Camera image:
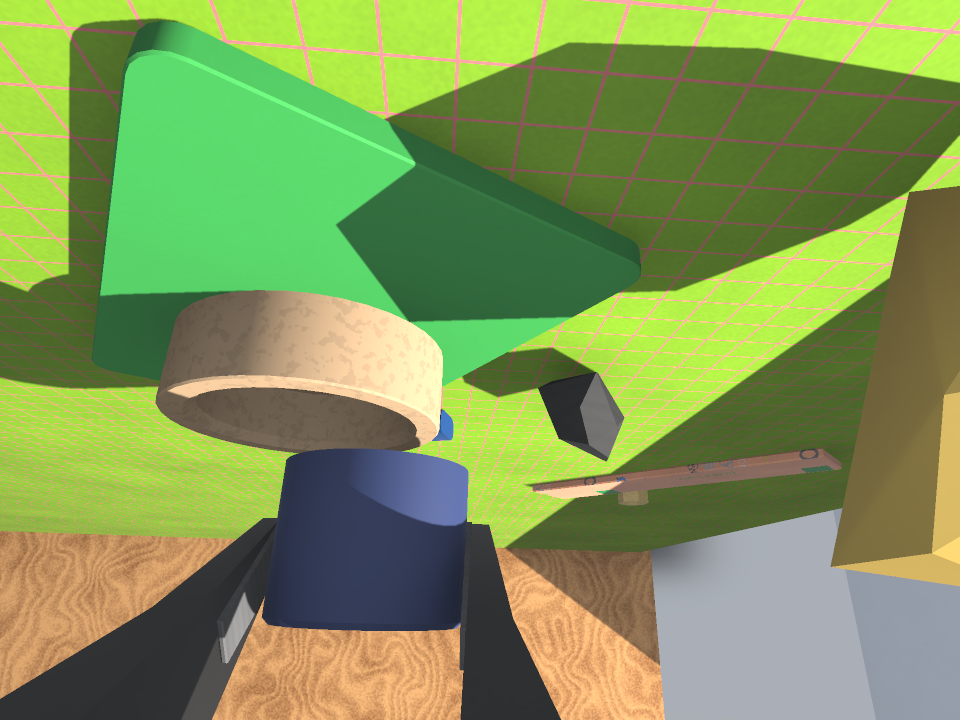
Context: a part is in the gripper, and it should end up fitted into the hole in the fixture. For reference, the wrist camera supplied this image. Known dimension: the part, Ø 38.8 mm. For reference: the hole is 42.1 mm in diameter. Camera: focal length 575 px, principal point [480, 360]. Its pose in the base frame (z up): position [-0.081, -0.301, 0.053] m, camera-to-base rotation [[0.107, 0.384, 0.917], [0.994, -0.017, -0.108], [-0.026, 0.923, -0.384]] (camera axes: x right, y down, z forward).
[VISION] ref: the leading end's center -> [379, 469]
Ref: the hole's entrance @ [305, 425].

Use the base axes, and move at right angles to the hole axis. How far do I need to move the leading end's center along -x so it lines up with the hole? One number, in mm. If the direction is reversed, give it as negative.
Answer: 11
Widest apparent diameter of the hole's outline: 214 px
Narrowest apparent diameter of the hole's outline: 54 px
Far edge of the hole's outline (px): [307, 448]
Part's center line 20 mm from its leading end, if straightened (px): [370, 567]
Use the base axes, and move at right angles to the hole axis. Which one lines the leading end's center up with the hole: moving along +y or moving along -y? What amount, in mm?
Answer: -y, 13 mm
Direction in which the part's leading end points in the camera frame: [0.03, -0.93, 0.38]
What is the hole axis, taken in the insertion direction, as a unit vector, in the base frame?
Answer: [0.00, 0.00, -1.00]
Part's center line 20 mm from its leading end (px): [369, 567]
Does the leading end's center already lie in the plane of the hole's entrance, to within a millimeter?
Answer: No
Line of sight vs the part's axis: 79 deg
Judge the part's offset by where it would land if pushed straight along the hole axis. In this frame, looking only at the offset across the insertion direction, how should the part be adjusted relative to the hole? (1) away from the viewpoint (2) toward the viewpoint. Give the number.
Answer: 2
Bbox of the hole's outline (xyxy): [193, 391, 406, 449]
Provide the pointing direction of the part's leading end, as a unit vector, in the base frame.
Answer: [-0.01, 0.00, -1.00]
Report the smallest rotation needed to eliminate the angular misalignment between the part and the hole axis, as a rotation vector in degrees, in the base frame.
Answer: [0, 0, 0]
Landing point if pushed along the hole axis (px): [382, 438]
